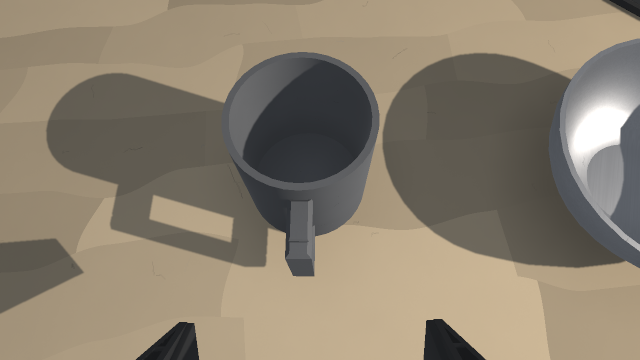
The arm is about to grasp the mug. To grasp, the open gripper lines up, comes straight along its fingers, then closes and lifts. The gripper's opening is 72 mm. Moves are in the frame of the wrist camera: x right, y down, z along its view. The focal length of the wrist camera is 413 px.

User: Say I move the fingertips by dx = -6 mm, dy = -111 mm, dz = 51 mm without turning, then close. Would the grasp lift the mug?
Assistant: No
